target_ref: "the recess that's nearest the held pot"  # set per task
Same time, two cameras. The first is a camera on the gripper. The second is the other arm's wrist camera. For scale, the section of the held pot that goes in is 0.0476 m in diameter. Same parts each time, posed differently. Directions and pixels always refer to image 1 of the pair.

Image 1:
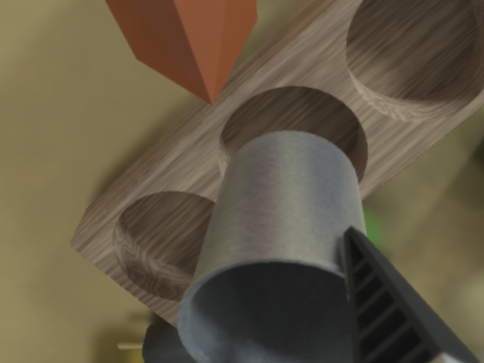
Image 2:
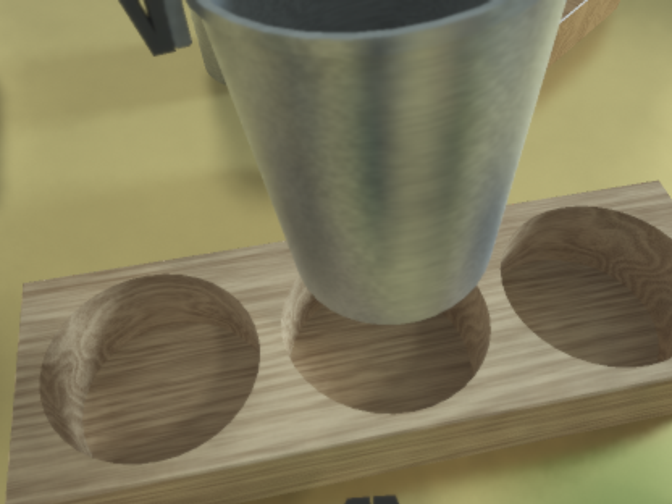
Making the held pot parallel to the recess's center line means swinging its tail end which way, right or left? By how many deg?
4° right

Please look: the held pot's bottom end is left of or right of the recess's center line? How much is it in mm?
2 mm left

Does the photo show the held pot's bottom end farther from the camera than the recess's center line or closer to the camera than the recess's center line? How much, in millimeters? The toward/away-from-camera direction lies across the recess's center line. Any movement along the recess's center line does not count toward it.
2 mm closer

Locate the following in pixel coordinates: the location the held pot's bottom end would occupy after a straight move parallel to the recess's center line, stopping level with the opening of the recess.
(287, 152)

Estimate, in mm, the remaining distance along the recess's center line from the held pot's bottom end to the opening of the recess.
29 mm

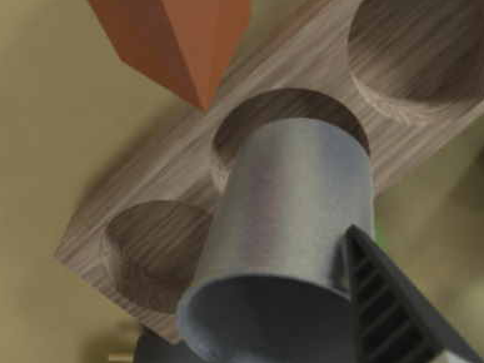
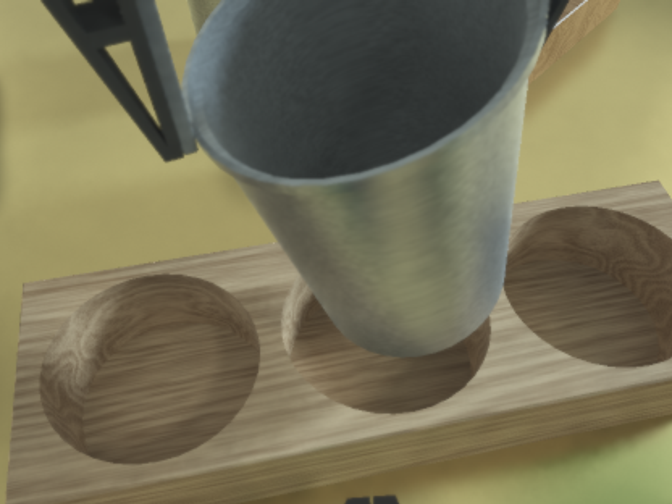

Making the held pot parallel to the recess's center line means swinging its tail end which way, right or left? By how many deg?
11° right

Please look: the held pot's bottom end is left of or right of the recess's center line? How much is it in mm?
4 mm right

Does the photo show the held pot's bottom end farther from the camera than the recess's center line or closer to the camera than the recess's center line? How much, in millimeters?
4 mm closer

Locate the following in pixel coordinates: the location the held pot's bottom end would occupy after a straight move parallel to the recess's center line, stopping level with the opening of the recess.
(299, 152)

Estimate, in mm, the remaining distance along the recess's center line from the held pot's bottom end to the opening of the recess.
17 mm

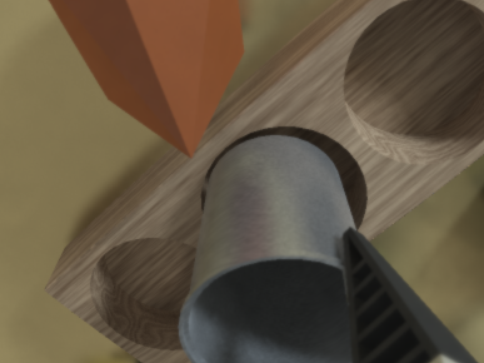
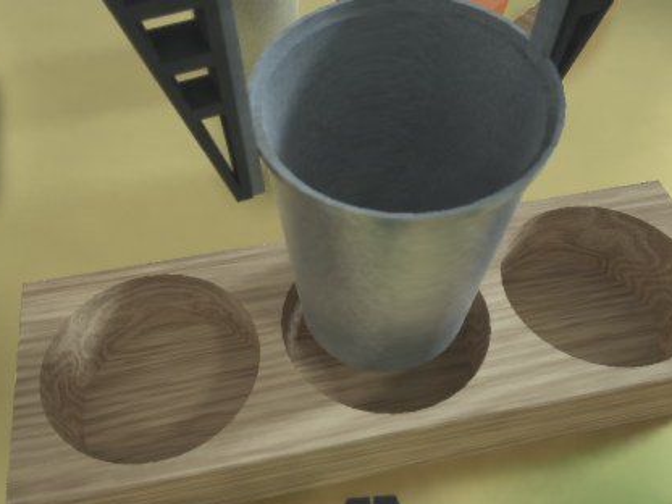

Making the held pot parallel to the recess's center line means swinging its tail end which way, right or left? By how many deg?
1° left

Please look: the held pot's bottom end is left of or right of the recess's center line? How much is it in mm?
3 mm left

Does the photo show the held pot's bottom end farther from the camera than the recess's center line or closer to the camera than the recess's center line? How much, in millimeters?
5 mm closer

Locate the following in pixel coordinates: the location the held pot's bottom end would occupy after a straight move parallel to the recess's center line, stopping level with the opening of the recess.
(274, 191)

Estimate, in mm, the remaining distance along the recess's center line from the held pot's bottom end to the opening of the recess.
2 mm

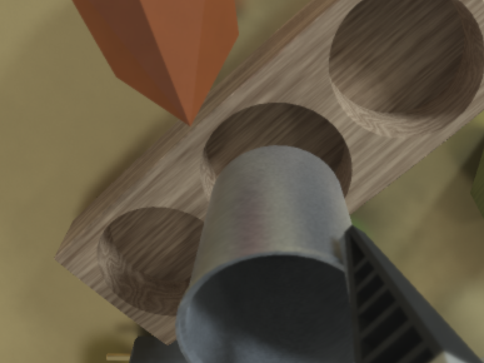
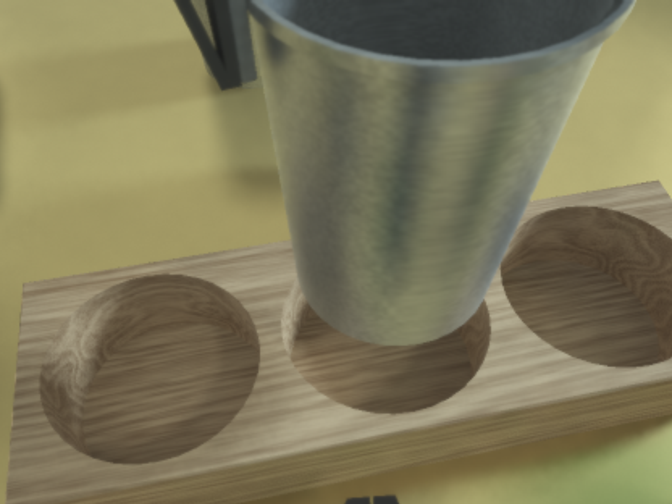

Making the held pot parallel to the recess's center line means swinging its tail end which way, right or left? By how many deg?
0°

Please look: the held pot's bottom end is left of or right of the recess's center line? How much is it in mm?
0 mm

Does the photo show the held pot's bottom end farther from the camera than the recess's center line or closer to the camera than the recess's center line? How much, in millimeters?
0 mm

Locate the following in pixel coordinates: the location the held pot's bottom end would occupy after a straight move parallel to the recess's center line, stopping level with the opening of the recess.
(276, 174)

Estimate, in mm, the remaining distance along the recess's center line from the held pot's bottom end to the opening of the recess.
24 mm

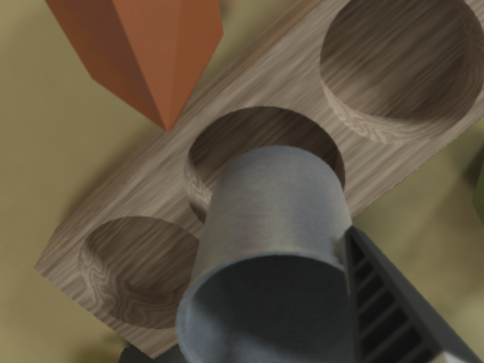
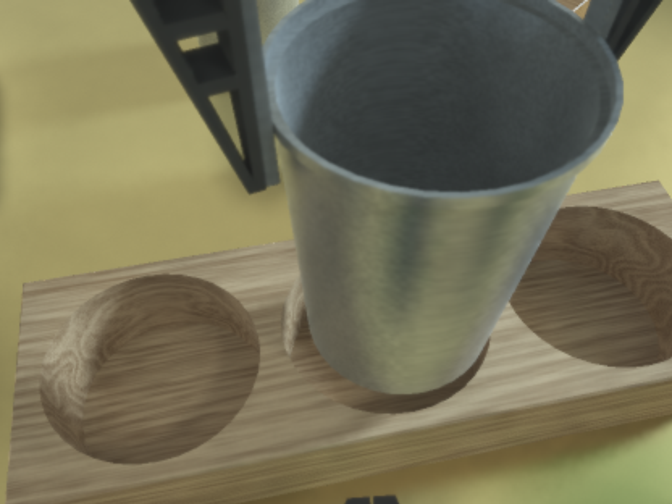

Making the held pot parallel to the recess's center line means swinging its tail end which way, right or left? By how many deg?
0°

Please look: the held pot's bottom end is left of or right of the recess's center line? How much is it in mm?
5 mm right

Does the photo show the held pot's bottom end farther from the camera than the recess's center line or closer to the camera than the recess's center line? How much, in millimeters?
4 mm farther

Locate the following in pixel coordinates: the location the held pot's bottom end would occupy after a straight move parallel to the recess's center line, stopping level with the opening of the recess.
(277, 191)

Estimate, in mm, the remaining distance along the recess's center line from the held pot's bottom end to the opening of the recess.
11 mm
